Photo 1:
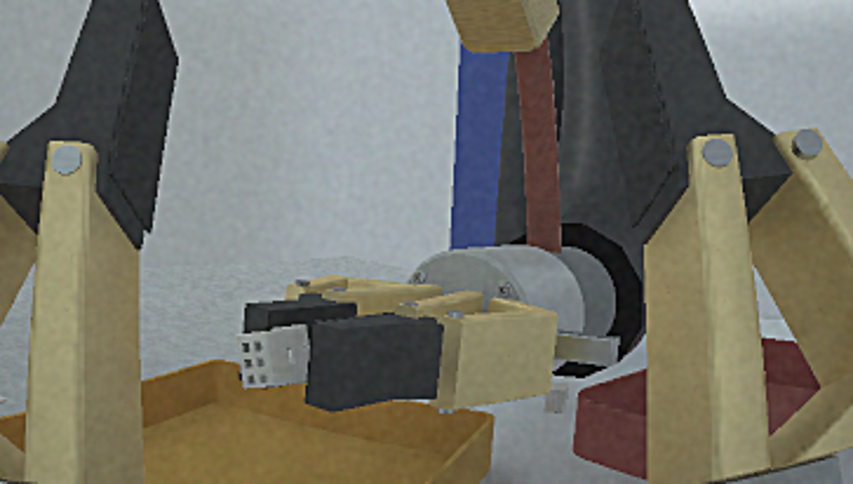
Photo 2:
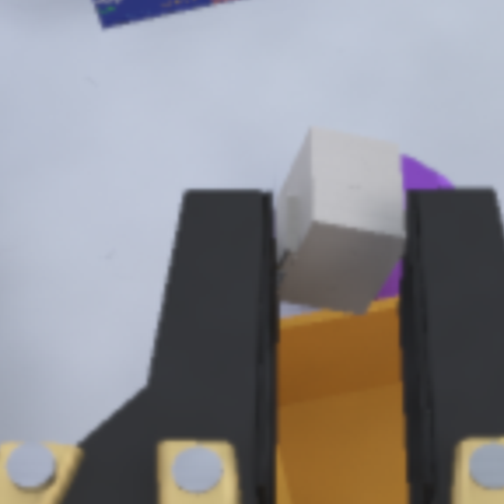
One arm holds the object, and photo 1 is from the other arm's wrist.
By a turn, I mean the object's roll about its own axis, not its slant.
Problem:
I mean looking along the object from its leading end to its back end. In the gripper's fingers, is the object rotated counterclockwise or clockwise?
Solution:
Counterclockwise

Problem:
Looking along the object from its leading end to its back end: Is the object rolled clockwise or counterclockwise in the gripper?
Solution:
Counterclockwise

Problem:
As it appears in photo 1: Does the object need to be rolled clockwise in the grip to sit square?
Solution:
Yes

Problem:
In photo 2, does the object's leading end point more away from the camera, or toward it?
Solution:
Away

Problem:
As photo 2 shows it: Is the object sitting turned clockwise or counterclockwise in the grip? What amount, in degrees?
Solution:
Clockwise, 19°
